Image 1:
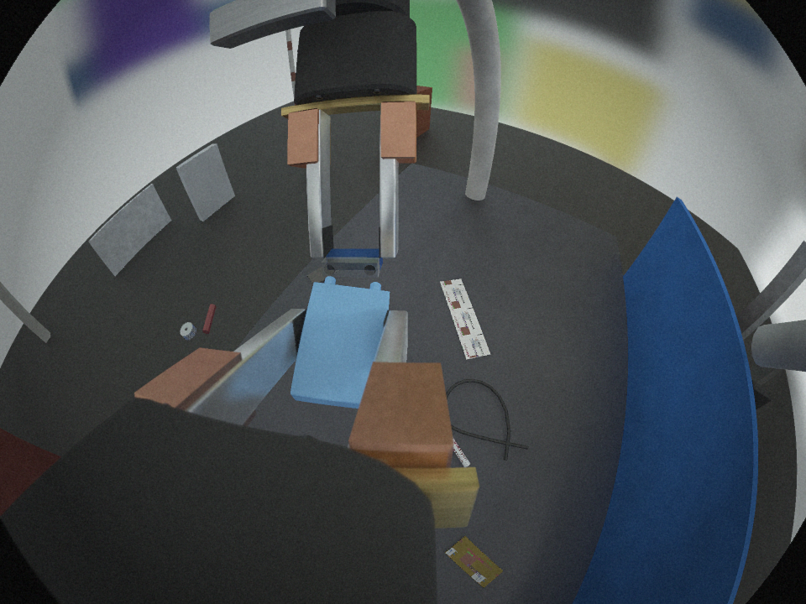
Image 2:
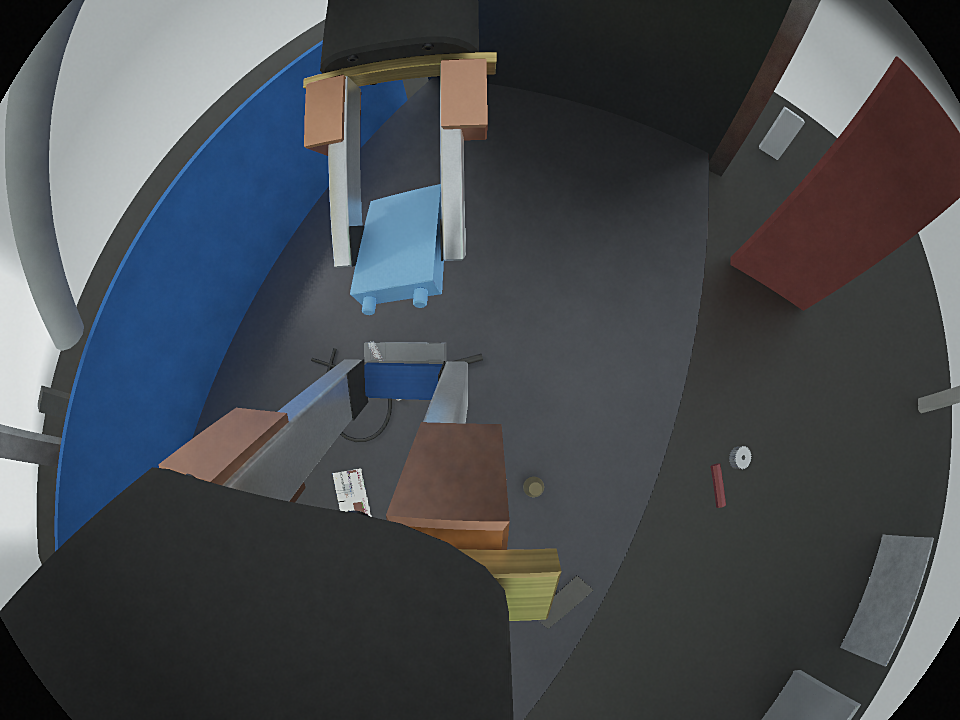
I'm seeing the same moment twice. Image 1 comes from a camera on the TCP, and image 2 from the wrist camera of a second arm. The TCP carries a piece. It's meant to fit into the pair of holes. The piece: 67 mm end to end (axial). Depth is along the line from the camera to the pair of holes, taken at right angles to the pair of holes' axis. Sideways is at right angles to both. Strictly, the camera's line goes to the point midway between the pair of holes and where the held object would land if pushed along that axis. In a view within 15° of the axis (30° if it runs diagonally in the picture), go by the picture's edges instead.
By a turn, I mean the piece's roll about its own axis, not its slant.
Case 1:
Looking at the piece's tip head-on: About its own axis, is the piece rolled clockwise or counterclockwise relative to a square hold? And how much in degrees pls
counterclockwise, 12°

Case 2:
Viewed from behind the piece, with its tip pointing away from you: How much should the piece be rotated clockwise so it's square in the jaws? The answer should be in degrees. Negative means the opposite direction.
-12
